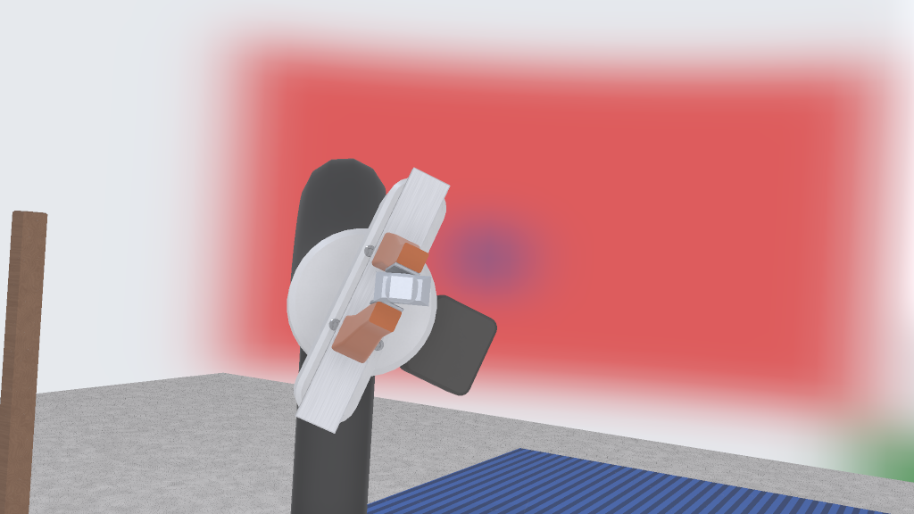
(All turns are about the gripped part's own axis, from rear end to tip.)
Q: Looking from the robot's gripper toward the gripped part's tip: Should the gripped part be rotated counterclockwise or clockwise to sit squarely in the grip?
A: counterclockwise
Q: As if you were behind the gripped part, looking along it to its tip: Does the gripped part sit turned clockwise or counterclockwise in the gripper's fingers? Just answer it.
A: clockwise
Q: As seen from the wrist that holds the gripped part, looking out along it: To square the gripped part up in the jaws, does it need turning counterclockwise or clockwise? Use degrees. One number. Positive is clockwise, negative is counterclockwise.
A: -19.6
